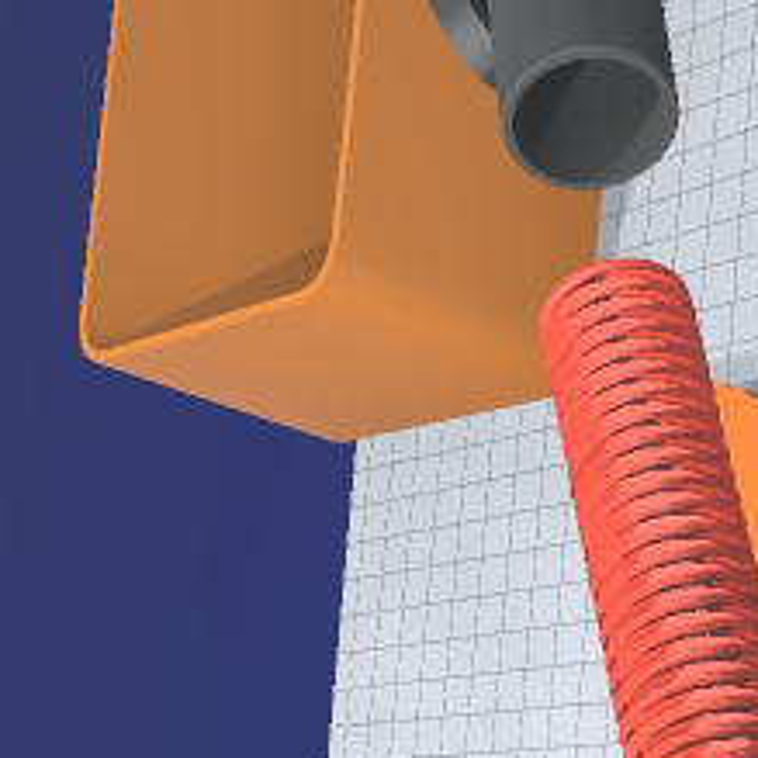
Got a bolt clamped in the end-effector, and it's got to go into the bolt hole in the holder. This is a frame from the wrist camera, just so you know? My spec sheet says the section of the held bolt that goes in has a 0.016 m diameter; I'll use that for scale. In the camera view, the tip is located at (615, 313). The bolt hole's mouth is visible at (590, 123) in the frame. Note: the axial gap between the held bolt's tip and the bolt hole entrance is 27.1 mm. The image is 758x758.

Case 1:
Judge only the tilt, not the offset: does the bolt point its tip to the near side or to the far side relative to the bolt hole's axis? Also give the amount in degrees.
far side, 1°

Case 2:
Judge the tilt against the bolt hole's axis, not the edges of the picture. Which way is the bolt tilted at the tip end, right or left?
Left

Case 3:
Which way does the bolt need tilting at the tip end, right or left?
Right

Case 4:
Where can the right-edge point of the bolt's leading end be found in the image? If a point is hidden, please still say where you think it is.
(686, 300)

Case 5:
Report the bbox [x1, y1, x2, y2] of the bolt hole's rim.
[513, 58, 668, 183]

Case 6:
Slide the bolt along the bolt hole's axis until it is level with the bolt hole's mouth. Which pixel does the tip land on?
(590, 122)

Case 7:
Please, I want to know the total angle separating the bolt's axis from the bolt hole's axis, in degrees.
4°
